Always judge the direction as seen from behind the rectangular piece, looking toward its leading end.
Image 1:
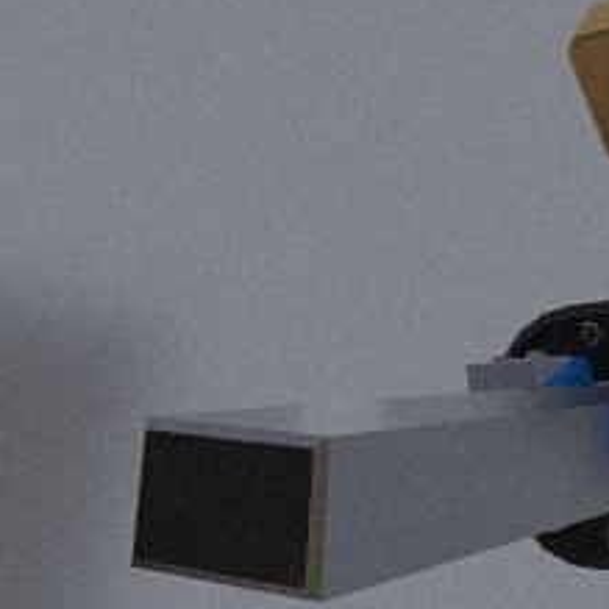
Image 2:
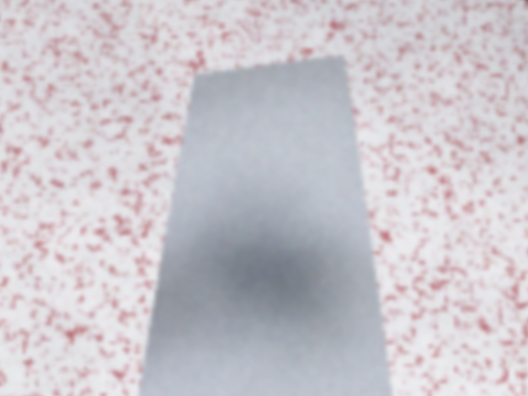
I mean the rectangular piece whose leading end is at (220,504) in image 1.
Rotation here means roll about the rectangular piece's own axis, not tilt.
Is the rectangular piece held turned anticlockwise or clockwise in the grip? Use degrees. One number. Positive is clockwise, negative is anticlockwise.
-8
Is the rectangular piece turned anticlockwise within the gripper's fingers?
yes
